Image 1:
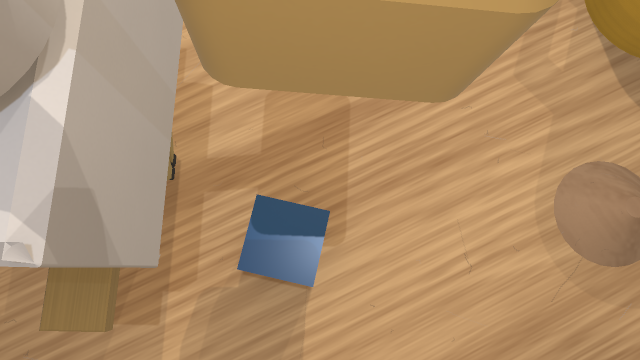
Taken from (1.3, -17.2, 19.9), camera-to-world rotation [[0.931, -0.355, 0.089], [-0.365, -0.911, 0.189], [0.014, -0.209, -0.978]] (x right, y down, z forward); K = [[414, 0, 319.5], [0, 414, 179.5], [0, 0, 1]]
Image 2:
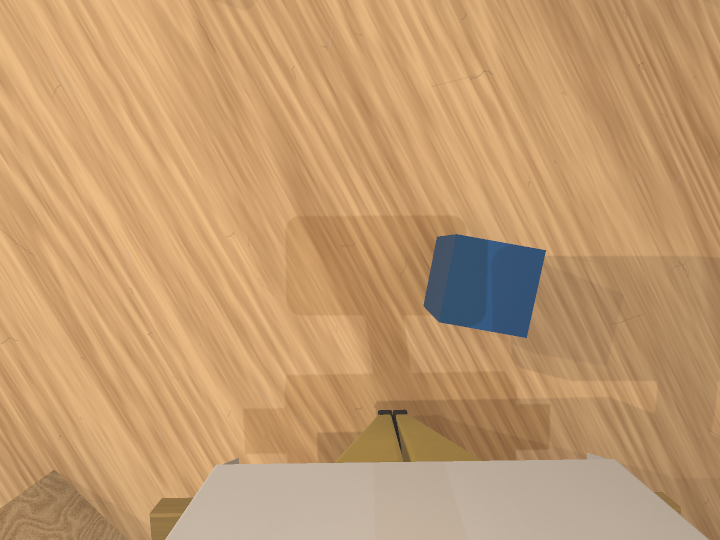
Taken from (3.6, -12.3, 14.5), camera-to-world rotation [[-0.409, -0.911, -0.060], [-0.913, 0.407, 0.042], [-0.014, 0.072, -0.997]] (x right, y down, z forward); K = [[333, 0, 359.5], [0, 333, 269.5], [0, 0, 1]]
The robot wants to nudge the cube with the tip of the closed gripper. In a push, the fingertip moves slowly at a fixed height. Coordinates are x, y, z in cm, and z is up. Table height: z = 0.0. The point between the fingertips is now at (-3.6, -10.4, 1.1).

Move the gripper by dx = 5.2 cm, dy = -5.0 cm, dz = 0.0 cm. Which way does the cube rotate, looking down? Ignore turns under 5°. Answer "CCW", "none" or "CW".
CW

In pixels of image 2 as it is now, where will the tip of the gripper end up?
(455, 260)

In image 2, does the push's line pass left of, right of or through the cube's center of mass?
Left of it

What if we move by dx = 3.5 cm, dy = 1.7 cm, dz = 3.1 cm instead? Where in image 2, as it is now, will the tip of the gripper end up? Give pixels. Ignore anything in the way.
(309, 397)
